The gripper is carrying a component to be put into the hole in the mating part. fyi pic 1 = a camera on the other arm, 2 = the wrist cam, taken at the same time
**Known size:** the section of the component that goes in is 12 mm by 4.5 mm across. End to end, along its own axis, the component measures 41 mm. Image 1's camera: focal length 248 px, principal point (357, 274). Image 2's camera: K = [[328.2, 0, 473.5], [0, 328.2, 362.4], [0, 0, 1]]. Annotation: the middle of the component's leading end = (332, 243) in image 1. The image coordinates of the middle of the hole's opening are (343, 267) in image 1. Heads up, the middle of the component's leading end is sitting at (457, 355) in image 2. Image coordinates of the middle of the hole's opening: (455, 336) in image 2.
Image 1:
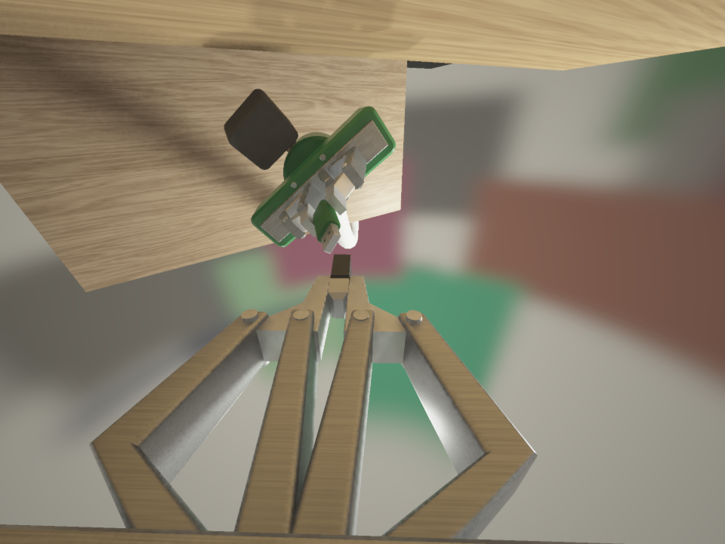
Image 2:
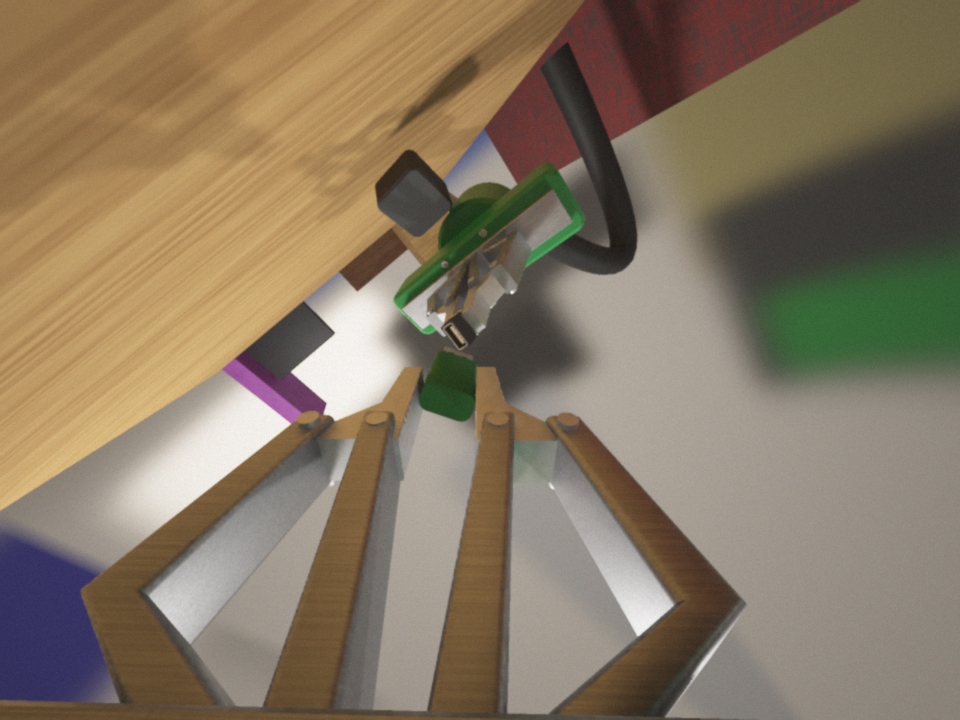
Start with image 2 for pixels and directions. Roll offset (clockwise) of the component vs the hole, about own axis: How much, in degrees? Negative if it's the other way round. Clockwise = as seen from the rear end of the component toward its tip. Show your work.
Across its tip, its midline runs from (442, 350) to (471, 360)
Matched to the hole, that would run from (447, 344) to (466, 367)
So it's rolled about 33° counterclockwise
=> -33

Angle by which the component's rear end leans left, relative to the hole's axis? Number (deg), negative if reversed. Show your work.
Tip at (457, 355)
30 mm back along its center line: (450, 387)
If it were straight, that would be at (429, 394)
The difference has a component of 21.1 px right
At about 3.03 px/mm, that's 21.1 / 3.03 = 7.0 mm
Its rear end leans asin(7.0 / 30) = 13° that way, so its tip points left
=> -13

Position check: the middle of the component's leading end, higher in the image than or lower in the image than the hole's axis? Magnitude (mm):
Higher, 1.6 mm

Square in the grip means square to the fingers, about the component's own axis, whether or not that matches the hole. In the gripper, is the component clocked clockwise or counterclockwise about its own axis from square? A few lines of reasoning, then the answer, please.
Across its tip, its midline runs from (442, 350) to (471, 360)
Square in the fingers, that would run from (442, 355) to (472, 355)
So it's rolled about 20° clockwise
=> Clockwise

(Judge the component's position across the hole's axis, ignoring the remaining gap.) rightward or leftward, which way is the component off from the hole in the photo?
rightward

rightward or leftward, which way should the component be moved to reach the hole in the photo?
leftward

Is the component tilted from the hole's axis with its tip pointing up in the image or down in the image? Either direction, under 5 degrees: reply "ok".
Down
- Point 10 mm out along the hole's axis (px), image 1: (344, 253)
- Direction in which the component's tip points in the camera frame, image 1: [0.23, 0.61, -0.76]
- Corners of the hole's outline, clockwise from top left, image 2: (443, 328), (451, 323), (466, 344), (459, 349)
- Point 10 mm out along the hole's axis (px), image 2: (448, 344)
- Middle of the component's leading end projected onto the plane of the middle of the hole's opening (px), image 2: (472, 335)
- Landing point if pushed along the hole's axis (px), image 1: (327, 273)

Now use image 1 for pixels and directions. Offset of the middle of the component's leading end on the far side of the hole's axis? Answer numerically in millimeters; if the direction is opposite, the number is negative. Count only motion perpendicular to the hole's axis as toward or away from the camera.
+5.0
